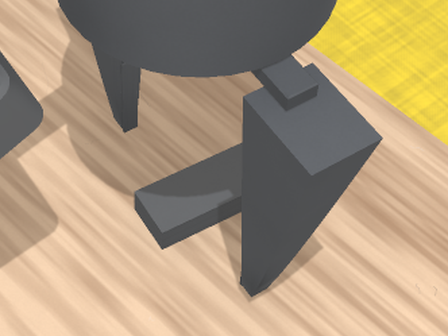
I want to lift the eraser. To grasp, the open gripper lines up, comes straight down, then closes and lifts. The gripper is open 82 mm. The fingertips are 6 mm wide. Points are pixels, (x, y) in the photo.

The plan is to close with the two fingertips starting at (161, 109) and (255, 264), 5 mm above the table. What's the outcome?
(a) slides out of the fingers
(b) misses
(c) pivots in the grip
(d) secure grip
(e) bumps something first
d
